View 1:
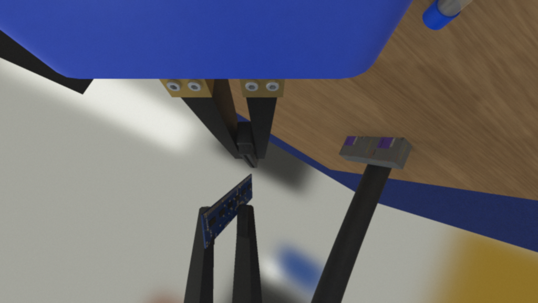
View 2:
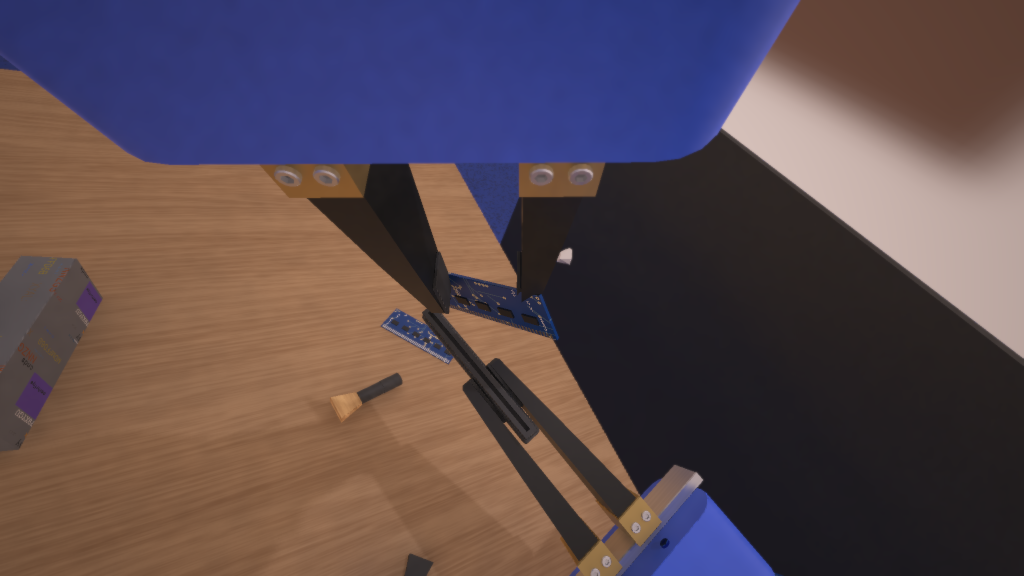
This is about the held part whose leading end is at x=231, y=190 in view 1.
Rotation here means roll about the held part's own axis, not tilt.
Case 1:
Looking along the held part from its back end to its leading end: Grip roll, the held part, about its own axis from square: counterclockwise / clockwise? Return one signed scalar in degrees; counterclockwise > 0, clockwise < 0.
-31
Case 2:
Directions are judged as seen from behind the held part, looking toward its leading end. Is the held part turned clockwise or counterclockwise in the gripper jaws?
clockwise
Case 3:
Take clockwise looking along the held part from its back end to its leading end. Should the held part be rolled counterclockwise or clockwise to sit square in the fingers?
counterclockwise
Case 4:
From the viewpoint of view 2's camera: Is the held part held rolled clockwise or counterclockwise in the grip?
clockwise
